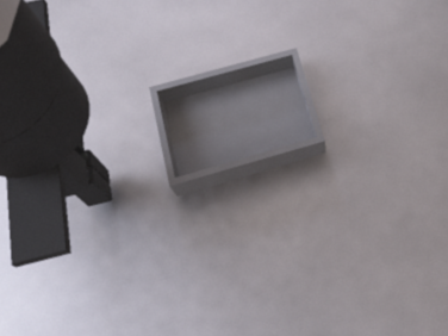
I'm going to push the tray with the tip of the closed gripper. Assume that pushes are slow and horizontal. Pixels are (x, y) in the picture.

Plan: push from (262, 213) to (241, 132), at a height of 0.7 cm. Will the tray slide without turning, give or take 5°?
Yes
